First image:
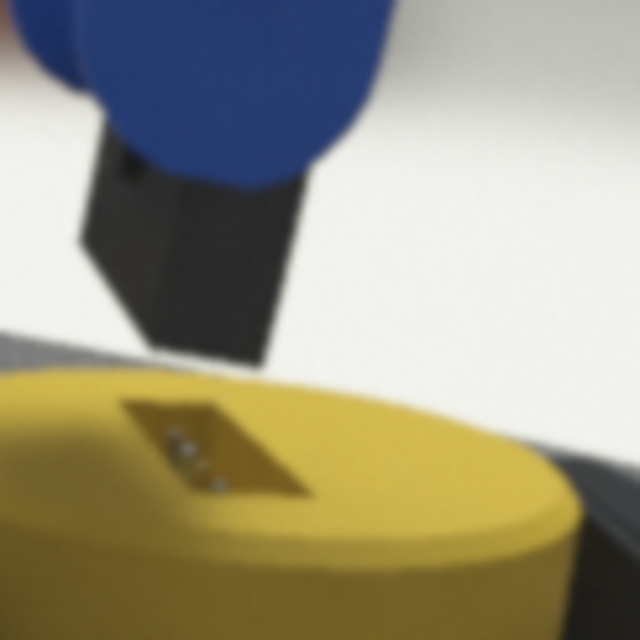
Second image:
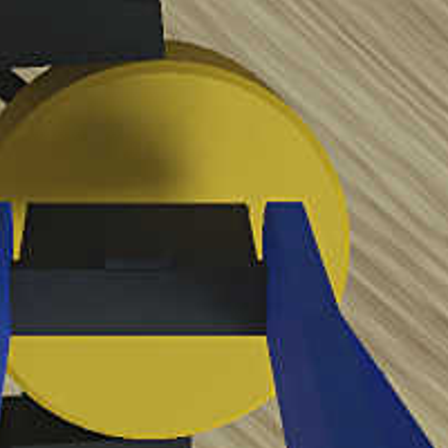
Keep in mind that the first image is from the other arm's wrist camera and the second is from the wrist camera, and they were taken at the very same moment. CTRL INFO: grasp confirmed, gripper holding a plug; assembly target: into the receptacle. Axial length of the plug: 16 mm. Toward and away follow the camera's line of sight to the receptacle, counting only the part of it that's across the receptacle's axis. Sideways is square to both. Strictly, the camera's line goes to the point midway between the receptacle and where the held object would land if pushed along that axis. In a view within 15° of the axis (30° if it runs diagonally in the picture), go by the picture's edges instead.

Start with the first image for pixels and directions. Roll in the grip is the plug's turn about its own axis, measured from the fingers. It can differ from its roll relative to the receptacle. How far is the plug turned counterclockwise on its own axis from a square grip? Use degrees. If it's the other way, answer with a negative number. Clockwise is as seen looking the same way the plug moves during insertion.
0
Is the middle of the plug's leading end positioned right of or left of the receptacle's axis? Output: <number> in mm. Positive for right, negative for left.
-3.5
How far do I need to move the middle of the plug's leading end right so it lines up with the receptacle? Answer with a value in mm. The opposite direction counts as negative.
3.5
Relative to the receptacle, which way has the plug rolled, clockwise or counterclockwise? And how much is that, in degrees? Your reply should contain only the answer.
1 deg counterclockwise
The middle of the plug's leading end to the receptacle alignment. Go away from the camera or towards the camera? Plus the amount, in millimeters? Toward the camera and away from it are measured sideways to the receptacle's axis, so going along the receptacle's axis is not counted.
3.0 mm away
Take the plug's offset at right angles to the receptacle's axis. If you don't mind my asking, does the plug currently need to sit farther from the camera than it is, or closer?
farther
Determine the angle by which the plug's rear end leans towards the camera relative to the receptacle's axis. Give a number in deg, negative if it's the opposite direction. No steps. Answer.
5
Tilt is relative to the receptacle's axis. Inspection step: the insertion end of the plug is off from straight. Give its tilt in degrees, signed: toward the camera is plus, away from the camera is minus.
-5°
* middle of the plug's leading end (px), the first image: x=158, y=303
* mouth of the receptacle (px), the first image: x=205, y=442
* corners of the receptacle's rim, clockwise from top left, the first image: x=113, y=398, x=215, y=402, x=320, y=498, x=192, y=494
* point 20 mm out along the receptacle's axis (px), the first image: x=227, y=118
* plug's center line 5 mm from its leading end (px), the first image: x=176, y=222
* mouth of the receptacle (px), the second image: x=145, y=239
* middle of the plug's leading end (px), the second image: x=136, y=229
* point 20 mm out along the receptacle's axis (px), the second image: x=170, y=302
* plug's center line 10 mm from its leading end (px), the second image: x=137, y=273
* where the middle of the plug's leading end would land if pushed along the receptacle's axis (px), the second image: x=127, y=206
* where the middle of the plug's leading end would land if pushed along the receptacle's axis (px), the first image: x=148, y=448
